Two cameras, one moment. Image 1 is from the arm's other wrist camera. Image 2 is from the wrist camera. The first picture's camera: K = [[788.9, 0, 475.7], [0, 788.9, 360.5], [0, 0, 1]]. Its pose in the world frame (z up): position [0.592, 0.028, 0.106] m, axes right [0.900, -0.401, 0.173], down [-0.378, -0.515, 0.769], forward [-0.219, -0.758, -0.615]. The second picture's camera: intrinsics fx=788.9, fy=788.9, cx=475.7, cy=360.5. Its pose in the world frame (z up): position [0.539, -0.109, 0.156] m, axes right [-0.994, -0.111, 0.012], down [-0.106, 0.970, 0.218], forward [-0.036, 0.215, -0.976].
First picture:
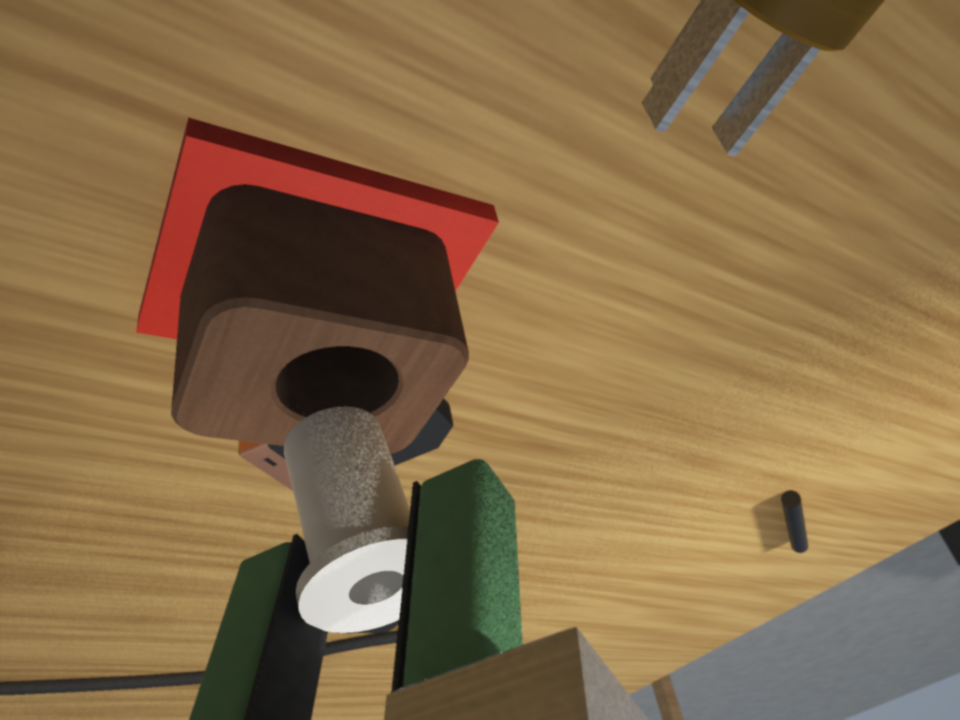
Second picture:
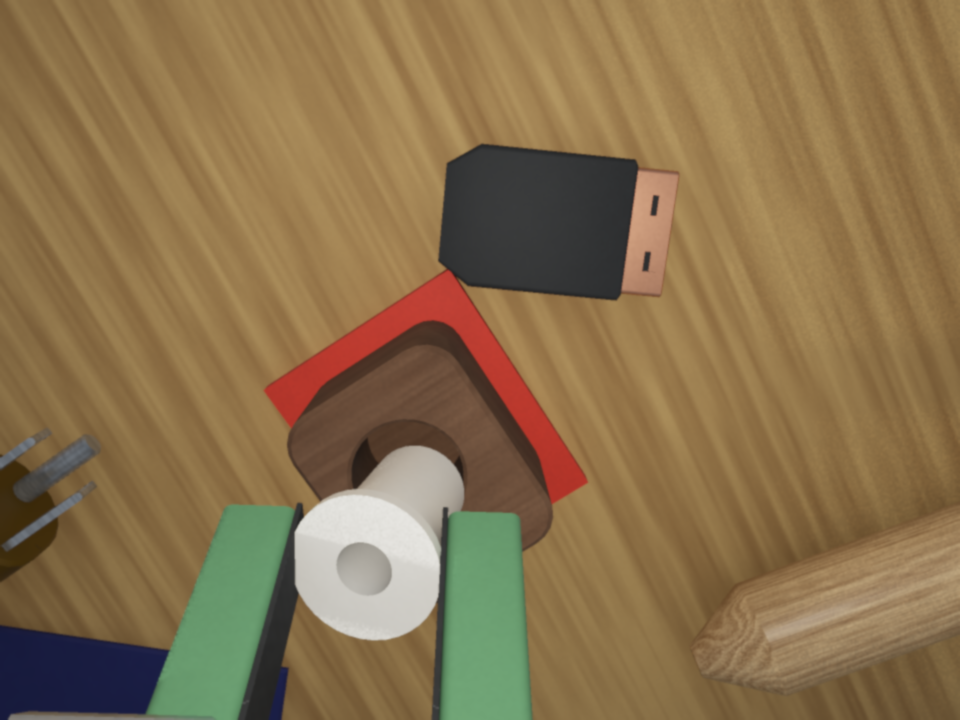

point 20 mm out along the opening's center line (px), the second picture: (397, 527)
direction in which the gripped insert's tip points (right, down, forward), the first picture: [-0.34, -0.66, 0.67]
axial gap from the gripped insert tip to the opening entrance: 8.4 mm
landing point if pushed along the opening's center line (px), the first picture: (330, 397)
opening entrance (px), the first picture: (338, 388)
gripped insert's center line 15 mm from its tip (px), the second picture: (390, 531)
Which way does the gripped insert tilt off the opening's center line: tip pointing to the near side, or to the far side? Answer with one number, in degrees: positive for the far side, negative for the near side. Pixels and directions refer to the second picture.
-3.1
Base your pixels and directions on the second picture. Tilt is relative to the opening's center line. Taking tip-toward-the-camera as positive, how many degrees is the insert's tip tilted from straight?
3.1 degrees
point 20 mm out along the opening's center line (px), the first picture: (347, 500)
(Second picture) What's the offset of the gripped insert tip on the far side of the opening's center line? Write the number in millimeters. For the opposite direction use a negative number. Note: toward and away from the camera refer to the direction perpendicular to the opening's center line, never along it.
-1.4
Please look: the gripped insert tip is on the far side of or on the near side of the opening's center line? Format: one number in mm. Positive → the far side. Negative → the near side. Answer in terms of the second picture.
-1.4
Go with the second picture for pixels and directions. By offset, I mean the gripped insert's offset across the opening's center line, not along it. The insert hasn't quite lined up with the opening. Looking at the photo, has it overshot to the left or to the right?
It has overshot to the right.
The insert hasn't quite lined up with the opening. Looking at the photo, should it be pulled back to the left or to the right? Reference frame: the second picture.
It should be pulled back to the left.
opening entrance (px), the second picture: (407, 477)
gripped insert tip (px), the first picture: (333, 441)
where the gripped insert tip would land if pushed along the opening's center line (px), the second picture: (421, 471)
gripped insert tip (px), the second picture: (418, 490)
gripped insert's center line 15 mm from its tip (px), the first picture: (356, 520)
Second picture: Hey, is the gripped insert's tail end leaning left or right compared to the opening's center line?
left
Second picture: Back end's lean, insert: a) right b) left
b
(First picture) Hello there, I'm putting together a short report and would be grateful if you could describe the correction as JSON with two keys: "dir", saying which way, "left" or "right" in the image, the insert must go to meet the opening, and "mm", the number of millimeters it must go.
{"dir": "right", "mm": 1.4}
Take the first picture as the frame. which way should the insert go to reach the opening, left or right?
right
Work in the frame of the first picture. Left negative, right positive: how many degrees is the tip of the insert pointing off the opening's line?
-9.2°
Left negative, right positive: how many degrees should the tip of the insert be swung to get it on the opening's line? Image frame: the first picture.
9.2°
